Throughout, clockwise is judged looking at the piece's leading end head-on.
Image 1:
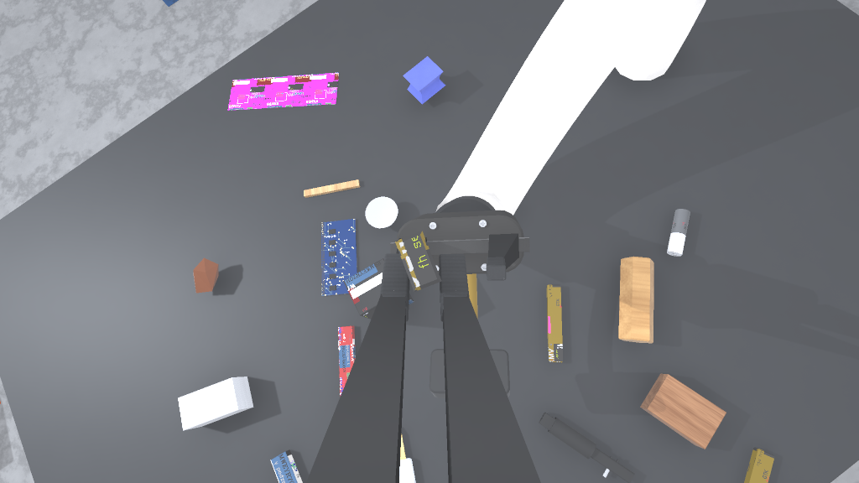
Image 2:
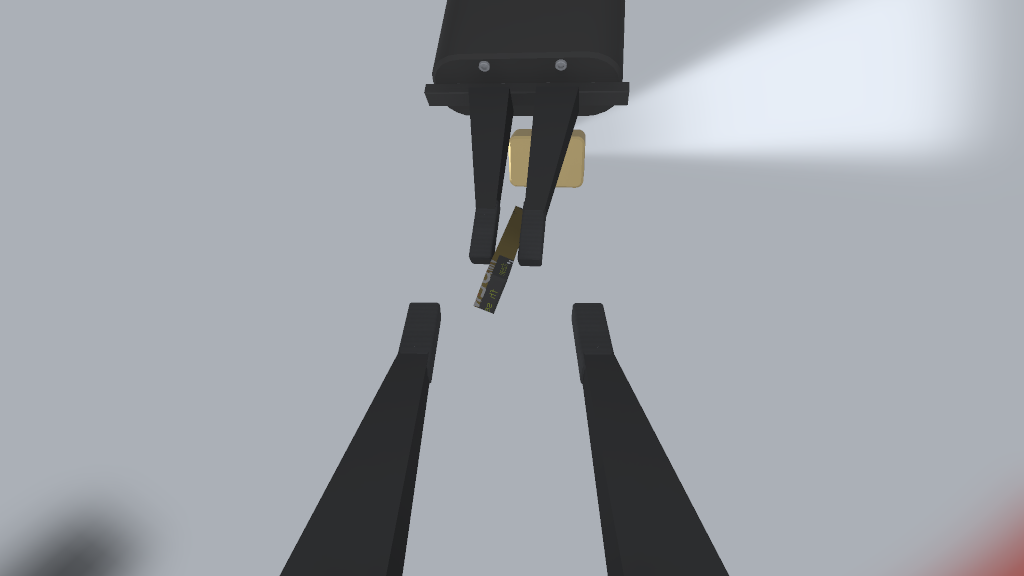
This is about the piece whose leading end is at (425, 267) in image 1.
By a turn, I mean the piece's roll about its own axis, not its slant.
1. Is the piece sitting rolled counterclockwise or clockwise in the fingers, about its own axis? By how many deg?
clockwise, 21°
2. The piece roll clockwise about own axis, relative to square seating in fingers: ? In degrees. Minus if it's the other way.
21
